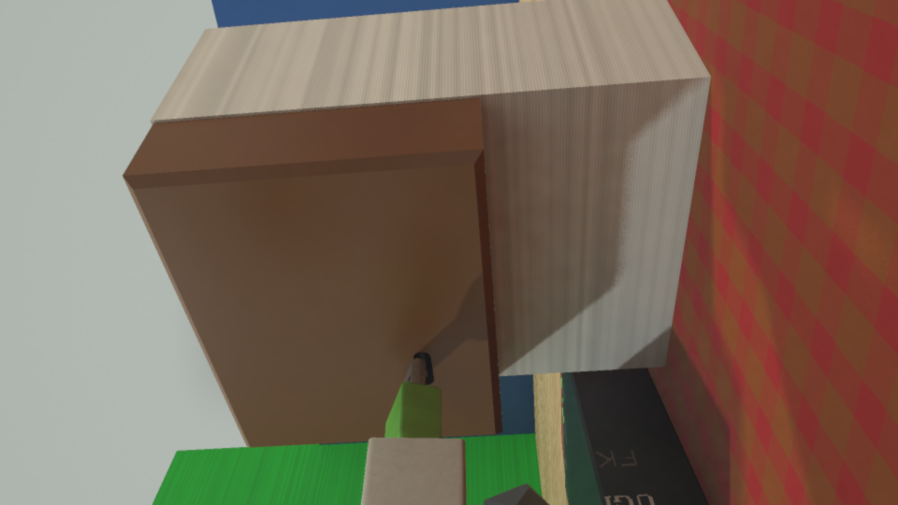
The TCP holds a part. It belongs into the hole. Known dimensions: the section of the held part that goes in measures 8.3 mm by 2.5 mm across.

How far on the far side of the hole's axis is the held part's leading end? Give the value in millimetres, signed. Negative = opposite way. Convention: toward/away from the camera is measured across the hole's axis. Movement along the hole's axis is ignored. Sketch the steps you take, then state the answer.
Tip at (413, 372), hole at (423, 368)
Gap along the axis ≈ 0.5 mm
Pushed straight in, it lands at (414, 370)
Its miss has a component of 2.2 px to the far side
Scale that way ≈ 3.76 px/mm
Offset = 2.2 / 3.76 = 0.6 mm
=> 0.6

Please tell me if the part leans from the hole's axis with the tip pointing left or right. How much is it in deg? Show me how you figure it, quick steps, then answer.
Tip at (413, 372)
10 mm back along its center line: (412, 419)
If it were straight, that would be at (411, 419)
The difference has a component of 0.9 px right
At about 6.09 px/mm, that's 0.9 / 6.09 = 0.1 mm
Its tail end leans asin(0.1 / 10) = 1° that way, so its tip points left
=> 1 degree left

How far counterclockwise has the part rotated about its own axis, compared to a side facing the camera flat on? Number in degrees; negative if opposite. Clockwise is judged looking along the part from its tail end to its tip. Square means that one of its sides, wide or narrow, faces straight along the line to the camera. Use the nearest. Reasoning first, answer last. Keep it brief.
Across its tip, its midline runs from (406, 371) to (420, 374)
Square to the camera, that would run from (406, 372) to (421, 372)
So it's rolled about 14° clockwise
=> -14

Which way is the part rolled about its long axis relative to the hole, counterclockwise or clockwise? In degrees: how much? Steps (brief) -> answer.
Across its tip, its midline runs from (406, 371) to (420, 374)
Matched to the hole, that would run from (406, 373) to (421, 372)
So it's rolled about 22° clockwise
=> 22 degrees clockwise

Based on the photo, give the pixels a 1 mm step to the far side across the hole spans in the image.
3.8

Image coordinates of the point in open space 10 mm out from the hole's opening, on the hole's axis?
(422, 415)

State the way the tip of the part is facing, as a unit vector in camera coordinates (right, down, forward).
[-0.02, -0.66, 0.76]

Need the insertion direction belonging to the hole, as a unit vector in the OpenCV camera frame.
[0.00, -0.66, 0.75]

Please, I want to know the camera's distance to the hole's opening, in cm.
12.9 cm

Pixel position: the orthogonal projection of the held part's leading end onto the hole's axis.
(423, 370)
